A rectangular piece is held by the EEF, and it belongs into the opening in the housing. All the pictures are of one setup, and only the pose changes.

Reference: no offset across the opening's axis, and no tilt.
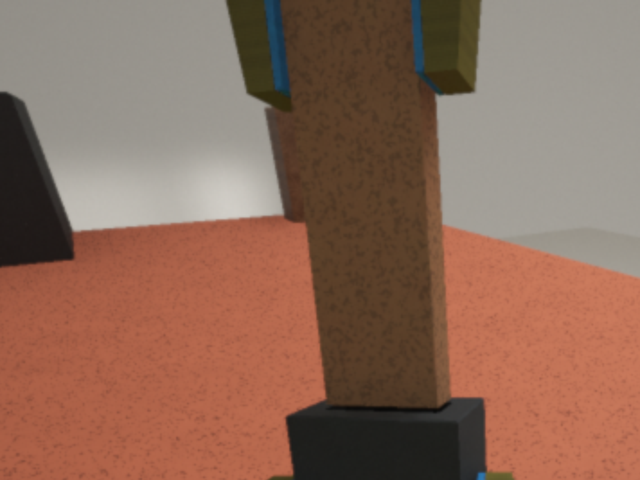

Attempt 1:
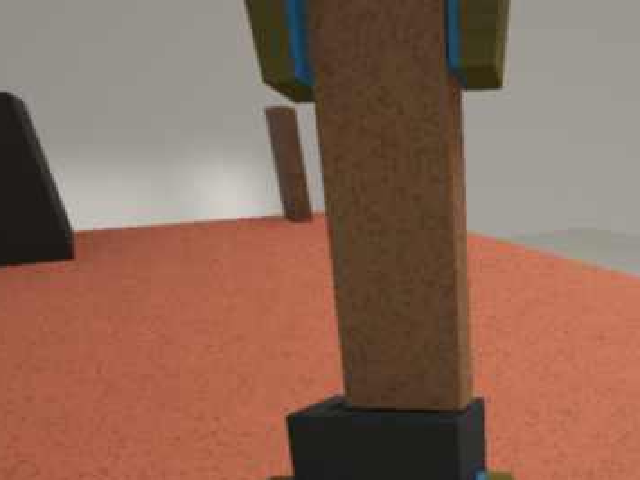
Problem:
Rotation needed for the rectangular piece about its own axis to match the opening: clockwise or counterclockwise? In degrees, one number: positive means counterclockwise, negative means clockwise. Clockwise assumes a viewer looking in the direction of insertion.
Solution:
0
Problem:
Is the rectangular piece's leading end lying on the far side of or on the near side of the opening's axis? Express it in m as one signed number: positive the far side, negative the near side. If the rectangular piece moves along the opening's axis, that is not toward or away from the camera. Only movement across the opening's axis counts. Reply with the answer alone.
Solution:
-0.0042
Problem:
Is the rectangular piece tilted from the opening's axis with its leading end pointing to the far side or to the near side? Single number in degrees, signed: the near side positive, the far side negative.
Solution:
0
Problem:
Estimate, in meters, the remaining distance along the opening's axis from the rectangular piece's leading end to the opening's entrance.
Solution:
0.0012 m

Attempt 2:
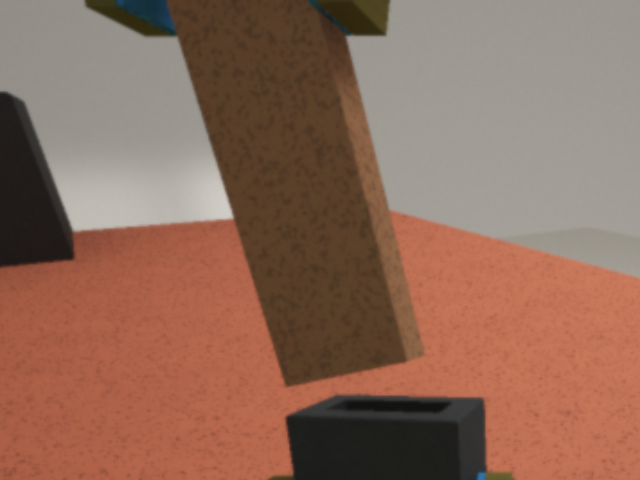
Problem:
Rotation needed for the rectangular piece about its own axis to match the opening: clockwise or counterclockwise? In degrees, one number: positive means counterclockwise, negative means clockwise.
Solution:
0
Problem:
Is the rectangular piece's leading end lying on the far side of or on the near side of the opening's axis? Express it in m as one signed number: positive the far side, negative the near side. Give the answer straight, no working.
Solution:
-0.0130
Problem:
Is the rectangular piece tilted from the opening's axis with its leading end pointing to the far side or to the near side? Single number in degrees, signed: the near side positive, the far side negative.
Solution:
6
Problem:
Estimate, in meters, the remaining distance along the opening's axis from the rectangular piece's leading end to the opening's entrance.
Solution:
0.0105 m

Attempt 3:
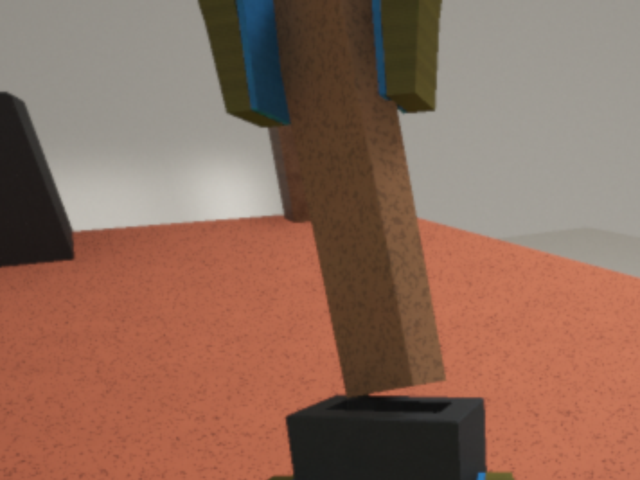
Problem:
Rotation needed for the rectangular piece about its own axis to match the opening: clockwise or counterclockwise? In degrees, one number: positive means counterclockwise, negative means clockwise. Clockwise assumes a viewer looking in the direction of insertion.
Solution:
29
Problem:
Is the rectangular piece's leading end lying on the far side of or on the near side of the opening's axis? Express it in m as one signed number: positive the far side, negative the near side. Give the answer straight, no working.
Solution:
0.0029
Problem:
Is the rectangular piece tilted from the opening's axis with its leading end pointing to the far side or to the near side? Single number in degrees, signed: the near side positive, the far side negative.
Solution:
11
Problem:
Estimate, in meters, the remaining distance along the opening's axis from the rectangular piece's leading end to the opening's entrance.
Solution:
0.0032 m

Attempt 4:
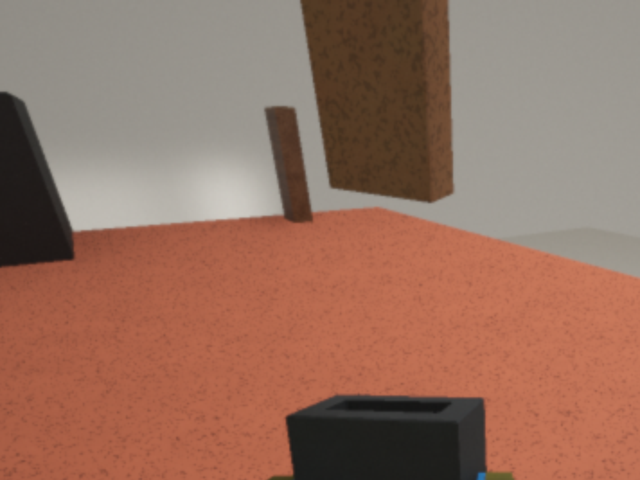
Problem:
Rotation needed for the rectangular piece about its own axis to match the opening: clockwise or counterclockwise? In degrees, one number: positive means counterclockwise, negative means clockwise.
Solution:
13
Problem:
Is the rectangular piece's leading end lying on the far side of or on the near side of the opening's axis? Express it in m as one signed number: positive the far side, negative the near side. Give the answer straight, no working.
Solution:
0.0092
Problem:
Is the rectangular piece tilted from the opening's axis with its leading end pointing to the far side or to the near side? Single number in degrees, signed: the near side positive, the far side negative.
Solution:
-21
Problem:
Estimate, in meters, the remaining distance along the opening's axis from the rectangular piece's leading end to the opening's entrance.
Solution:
0.0472 m

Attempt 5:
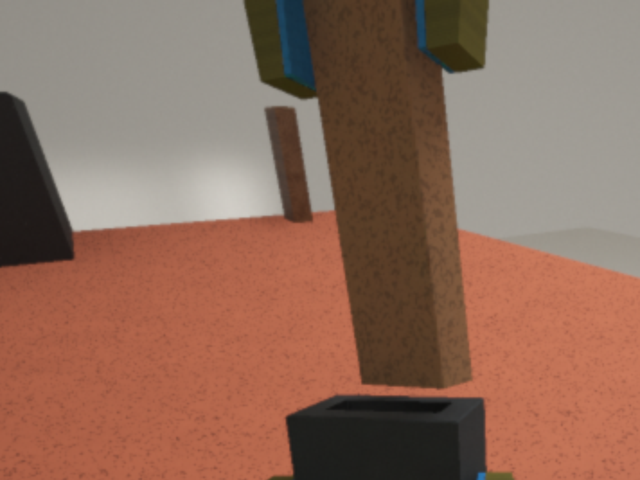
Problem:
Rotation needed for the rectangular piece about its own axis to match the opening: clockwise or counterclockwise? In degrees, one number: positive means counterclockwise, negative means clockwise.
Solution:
24
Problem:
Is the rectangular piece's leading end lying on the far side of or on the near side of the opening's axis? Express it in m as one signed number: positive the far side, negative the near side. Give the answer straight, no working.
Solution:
0.0000
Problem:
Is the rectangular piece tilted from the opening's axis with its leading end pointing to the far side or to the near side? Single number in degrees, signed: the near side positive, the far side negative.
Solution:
2
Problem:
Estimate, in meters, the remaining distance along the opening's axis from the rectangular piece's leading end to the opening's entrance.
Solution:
0.0051 m

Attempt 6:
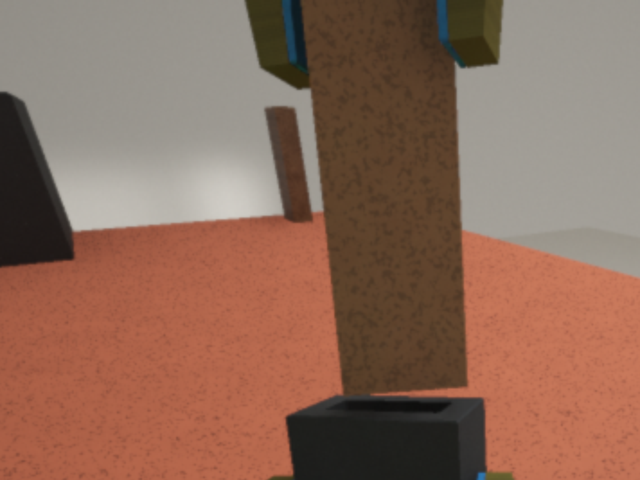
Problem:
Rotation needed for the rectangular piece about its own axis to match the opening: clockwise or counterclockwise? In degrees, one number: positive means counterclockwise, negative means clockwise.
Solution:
-27
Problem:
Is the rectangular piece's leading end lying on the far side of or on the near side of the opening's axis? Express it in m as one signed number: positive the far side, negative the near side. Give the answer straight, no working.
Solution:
-0.0034
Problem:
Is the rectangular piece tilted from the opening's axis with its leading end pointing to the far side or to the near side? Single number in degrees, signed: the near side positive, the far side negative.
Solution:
0
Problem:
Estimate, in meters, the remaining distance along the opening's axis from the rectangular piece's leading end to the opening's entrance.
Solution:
0.0047 m
